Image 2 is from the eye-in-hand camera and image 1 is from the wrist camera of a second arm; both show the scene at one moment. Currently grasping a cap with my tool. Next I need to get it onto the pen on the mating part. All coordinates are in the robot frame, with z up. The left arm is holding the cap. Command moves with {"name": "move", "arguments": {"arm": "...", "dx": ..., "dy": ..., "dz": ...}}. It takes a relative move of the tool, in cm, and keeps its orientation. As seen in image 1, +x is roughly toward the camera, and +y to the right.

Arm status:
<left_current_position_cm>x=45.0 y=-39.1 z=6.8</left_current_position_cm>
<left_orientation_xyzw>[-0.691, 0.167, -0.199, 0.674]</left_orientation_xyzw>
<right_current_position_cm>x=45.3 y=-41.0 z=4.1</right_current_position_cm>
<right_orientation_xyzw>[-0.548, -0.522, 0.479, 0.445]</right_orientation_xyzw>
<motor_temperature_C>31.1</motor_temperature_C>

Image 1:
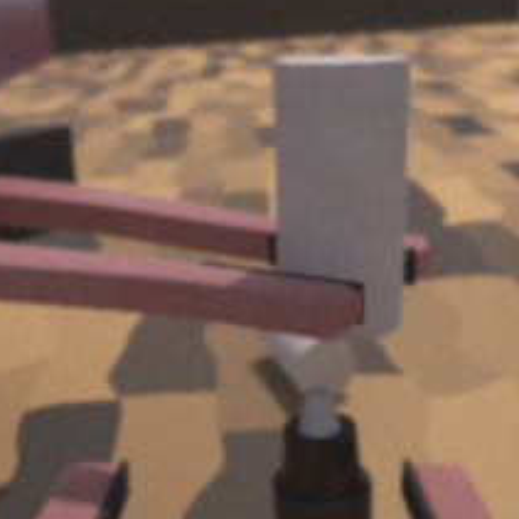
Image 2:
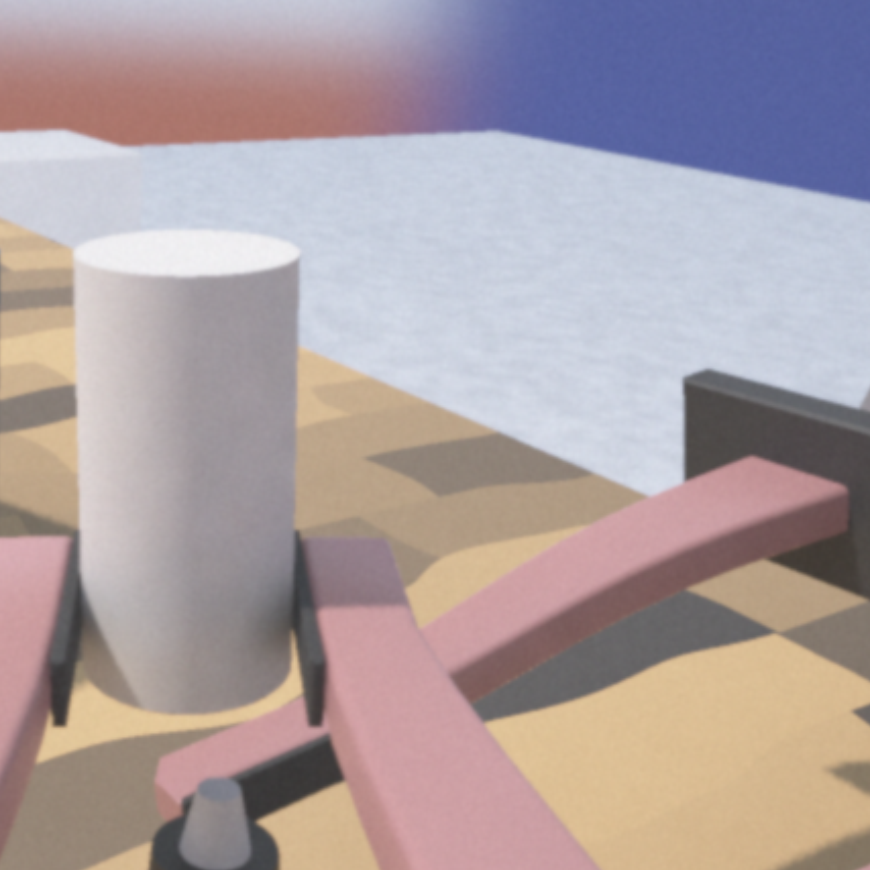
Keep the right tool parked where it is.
{"name": "move", "arguments": {"arm": "right", "dx": 0.0, "dy": 0.0, "dz": 0.0}}

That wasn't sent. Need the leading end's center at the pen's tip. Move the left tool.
{"name": "move", "arguments": {"arm": "left", "dx": 0.2, "dy": -0.4, "dz": -1.0}}

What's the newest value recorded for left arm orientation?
[-0.691, 0.167, -0.199, 0.674]
